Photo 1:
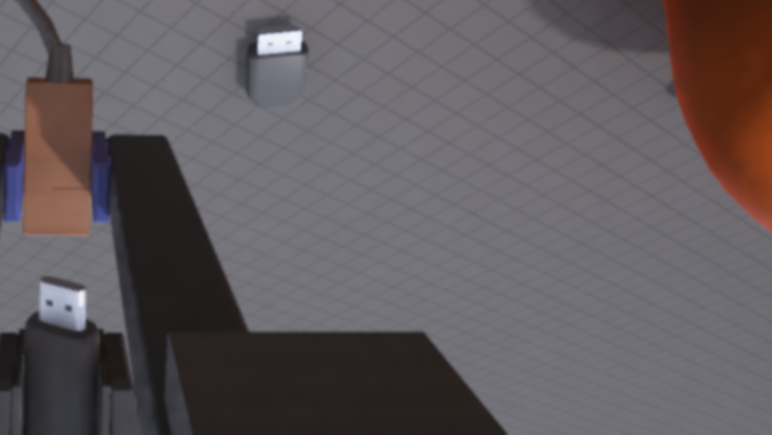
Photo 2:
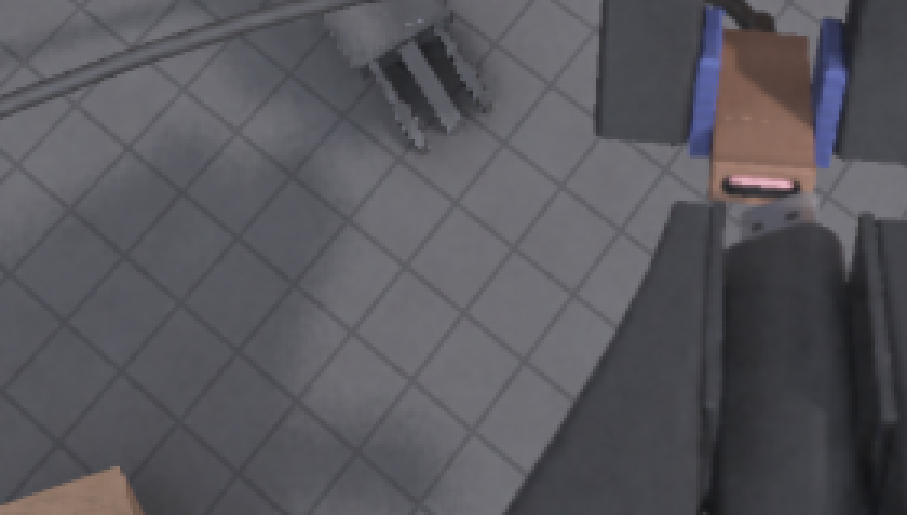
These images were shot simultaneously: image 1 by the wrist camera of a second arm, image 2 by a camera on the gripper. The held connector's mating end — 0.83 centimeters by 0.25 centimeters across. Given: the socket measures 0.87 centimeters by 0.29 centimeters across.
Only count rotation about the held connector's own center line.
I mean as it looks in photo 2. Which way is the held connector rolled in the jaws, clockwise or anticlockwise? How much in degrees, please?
28° anticlockwise
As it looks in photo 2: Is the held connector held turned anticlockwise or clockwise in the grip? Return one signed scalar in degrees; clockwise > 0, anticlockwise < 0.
-28
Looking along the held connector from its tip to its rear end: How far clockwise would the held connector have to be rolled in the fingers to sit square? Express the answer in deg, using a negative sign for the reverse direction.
-28
